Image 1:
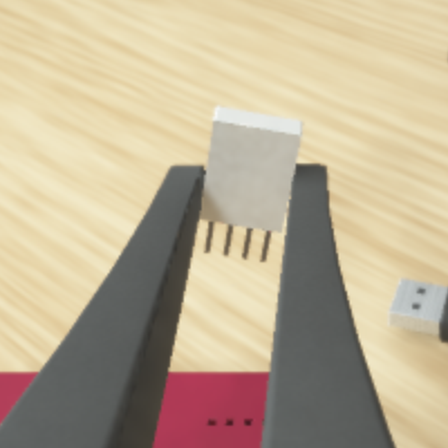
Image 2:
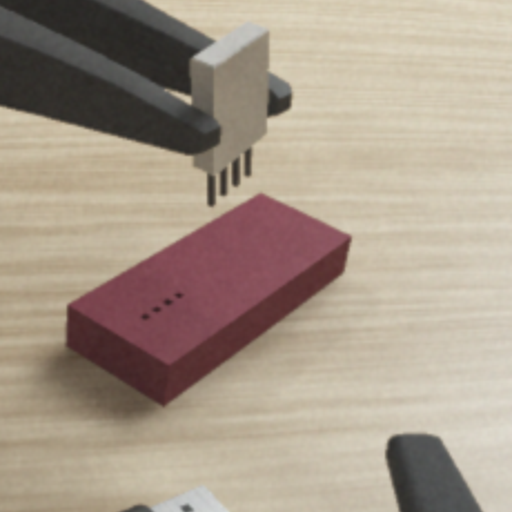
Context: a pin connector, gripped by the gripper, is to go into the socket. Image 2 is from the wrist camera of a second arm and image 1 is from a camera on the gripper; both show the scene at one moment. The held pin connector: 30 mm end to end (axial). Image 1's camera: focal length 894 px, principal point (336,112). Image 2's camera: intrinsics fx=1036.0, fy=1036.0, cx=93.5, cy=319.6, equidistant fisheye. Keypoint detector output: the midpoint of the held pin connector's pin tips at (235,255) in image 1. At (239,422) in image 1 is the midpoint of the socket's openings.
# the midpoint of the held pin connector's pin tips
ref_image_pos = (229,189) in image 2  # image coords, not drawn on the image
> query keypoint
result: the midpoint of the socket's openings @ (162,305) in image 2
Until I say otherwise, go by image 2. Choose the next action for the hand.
Swing the pin connector's back end 6.0° right and 10.2° farther from the camera, pivoting on its tip. Shift the pin connector 9.7 mm left and 6.6 mm farther from the camera. Then slide it straight in.
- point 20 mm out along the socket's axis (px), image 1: (232,346)
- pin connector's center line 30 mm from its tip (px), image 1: (259,119)
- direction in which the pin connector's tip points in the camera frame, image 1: [-0.19, 0.85, 0.49]
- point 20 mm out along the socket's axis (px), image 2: (172,219)
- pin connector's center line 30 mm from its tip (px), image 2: (231,42)
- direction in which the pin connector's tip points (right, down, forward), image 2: [0.07, 0.69, 0.72]
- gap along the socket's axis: 31.4 mm
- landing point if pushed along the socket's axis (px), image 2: (208,332)
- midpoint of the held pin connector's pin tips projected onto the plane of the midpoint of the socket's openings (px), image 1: (246,375)
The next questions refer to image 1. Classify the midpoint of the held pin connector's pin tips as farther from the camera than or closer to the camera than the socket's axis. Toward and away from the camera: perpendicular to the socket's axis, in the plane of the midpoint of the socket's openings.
farther
